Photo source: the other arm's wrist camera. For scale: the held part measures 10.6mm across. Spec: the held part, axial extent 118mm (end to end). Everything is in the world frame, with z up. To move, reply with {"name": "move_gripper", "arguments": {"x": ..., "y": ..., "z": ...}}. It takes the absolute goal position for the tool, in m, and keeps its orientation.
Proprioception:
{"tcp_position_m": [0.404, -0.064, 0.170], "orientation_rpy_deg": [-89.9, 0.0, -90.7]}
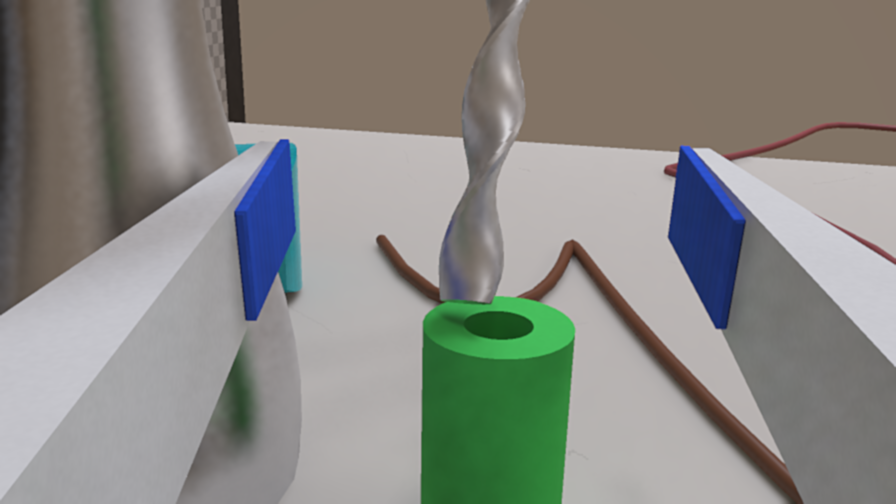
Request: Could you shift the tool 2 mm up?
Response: {"name": "move_gripper", "arguments": {"x": 0.404, "y": -0.064, "z": 0.172}}
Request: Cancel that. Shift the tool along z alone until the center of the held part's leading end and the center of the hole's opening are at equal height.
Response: {"name": "move_gripper", "arguments": {"x": 0.404, "y": -0.064, "z": 0.167}}
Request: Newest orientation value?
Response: [-89.9, 0.0, -90.7]
